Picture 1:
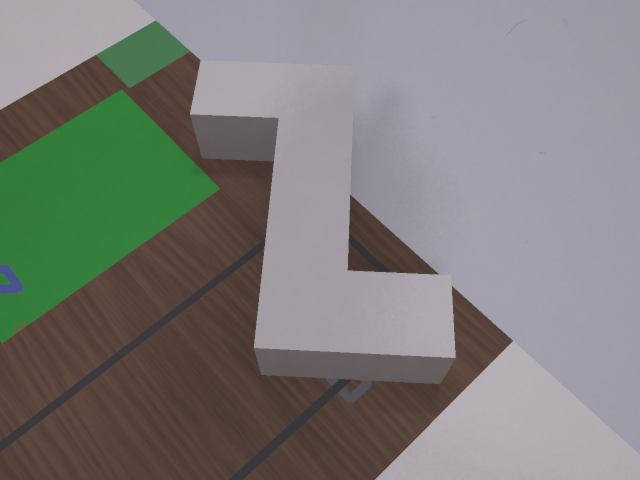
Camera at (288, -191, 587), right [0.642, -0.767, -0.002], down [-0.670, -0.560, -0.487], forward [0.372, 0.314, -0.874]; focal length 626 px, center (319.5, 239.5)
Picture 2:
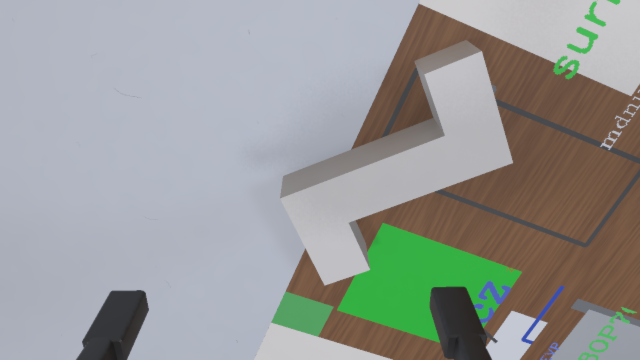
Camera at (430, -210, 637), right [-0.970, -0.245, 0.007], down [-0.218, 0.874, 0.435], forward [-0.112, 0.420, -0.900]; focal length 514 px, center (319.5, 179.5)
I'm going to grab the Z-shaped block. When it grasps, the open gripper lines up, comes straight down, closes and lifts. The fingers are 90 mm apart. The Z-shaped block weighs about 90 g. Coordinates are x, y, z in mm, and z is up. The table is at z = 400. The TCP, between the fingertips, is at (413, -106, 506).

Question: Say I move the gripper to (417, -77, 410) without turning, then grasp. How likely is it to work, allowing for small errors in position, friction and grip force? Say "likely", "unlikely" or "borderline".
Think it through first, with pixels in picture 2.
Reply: Open fingertips: (188, 220) and (365, 218)
Their height above the table: 10 mm
Way in: clear.
The fingers overlap it by 15 mm from their tips.
Width at the pads: 25 mm
Once gripped, the pads press on it about 5° from head-on.
Weight: about 90 g
Center of mass: (391, 169), 45 mm horizontally from the middle of where it's gripped
The pads can hold that.
Answer: likely

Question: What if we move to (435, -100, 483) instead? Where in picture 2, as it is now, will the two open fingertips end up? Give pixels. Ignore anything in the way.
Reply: (103, 261) and (353, 258)

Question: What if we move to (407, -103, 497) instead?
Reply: (172, 293) and (438, 290)

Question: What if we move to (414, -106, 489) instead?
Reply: (158, 268) and (416, 265)

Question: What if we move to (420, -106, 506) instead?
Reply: (124, 296) and (408, 292)

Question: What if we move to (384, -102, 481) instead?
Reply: (243, 280) and (486, 277)

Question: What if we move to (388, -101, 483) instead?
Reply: (231, 283) and (476, 281)

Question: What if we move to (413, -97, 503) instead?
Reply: (147, 314) and (419, 310)
